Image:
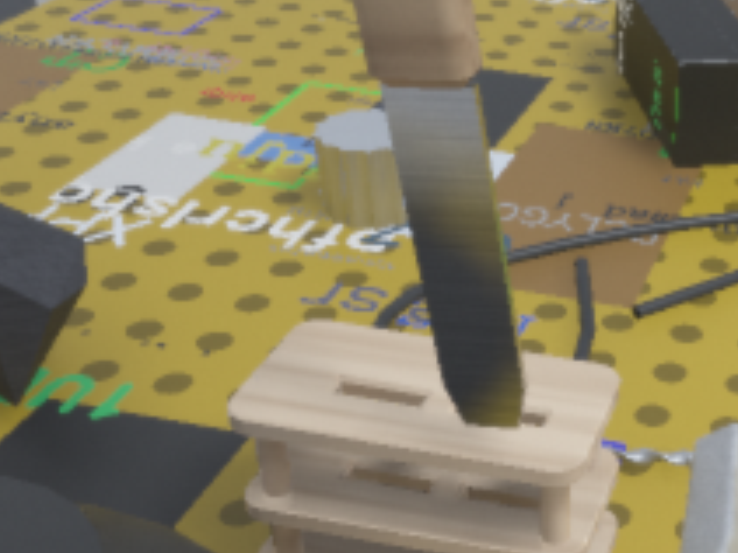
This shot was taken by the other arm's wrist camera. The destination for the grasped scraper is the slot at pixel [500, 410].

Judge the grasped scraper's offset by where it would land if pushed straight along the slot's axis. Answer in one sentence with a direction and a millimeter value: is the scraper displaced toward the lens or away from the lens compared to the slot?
It is displaced 10.5 mm toward the lens.
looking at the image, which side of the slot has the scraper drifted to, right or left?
left
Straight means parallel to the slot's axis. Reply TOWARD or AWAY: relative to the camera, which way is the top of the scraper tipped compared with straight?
AWAY
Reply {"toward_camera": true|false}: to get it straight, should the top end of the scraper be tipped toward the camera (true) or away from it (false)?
{"toward_camera": true}
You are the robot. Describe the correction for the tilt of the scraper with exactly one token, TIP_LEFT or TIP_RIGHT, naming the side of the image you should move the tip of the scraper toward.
TIP_LEFT
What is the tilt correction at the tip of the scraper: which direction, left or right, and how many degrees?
Left, 6°
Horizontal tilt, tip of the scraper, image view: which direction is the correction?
Left
